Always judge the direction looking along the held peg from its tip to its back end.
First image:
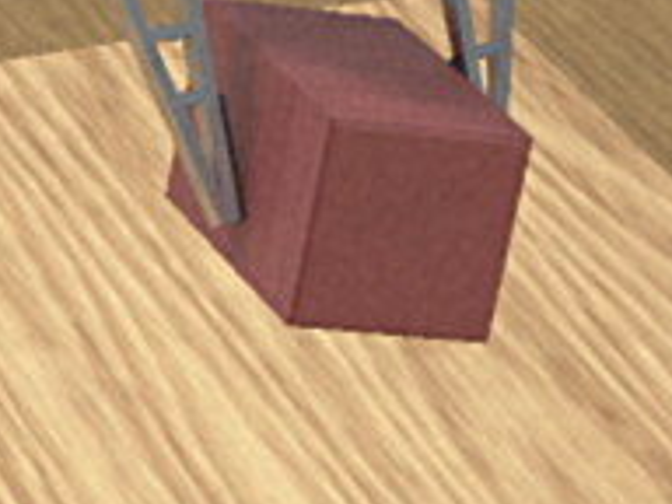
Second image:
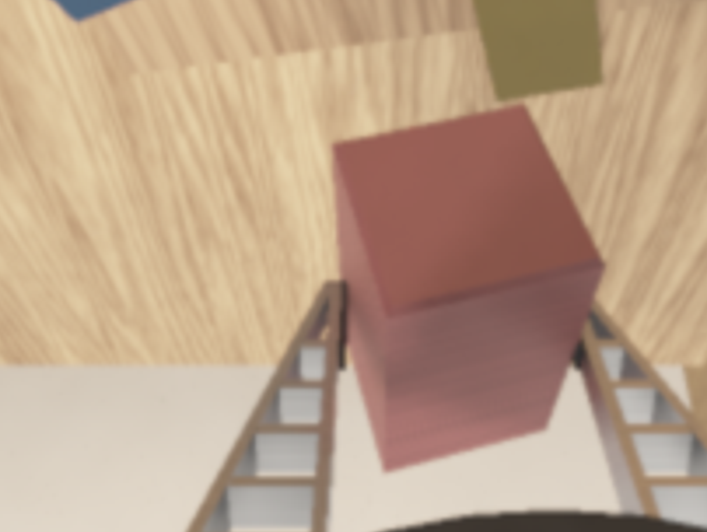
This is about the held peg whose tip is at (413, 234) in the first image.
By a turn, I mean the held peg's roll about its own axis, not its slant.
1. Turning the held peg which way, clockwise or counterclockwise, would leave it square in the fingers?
counterclockwise

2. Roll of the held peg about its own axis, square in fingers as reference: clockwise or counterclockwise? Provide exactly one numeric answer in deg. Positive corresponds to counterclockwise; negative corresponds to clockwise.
-15
